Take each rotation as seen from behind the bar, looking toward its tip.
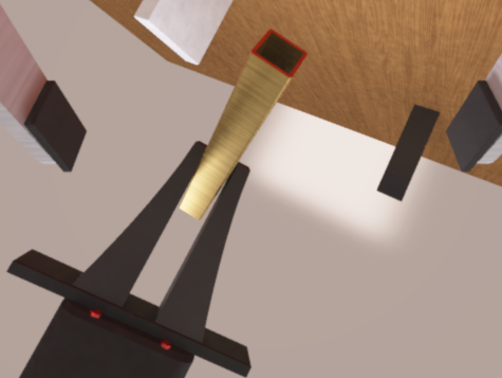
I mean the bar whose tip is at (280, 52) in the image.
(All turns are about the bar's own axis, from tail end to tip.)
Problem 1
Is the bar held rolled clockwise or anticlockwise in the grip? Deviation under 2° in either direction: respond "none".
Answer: anticlockwise
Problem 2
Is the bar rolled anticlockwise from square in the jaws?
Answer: yes
